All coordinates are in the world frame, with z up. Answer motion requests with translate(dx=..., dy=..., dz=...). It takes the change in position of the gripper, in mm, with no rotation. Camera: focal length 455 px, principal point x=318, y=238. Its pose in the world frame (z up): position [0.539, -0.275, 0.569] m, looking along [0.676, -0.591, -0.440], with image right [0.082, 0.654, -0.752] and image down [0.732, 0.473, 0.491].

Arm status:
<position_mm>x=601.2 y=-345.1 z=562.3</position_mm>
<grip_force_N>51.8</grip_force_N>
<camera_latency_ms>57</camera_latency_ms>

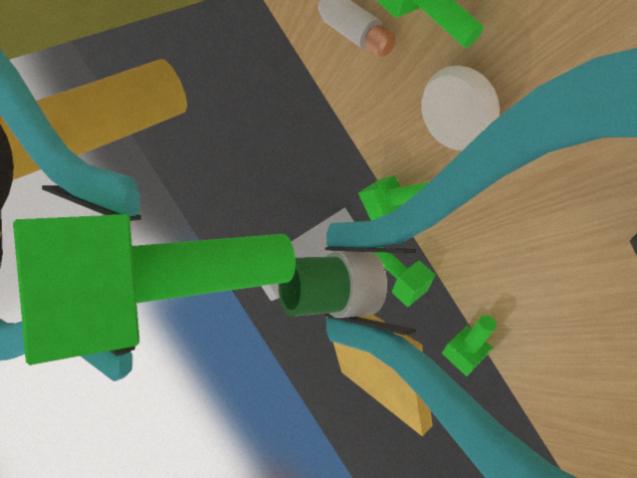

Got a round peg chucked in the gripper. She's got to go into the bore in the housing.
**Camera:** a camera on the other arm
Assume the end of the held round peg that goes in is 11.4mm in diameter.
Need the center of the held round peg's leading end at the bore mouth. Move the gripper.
translate(dx=11.1, dy=-0.6, dz=-0.5)
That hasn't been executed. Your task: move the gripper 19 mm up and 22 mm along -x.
translate(dx=-22.0, dy=0.0, dz=19.0)
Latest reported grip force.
51.8 N
